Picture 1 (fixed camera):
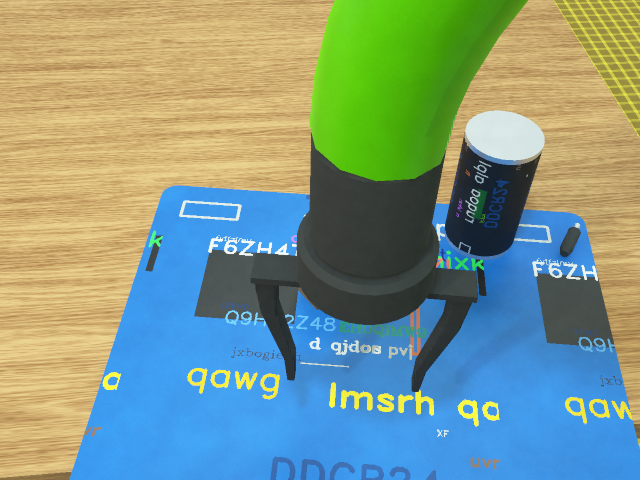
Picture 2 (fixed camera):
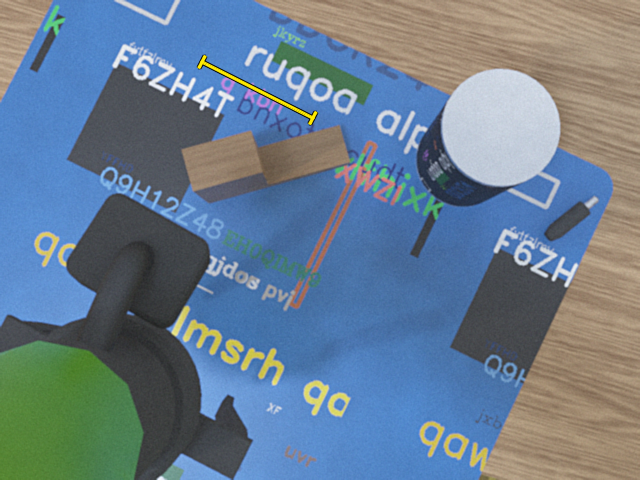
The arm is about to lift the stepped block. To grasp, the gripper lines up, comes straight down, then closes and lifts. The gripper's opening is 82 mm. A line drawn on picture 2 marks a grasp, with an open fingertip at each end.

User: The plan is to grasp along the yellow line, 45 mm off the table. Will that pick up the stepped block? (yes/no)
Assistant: no

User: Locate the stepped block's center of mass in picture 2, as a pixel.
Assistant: (243, 166)
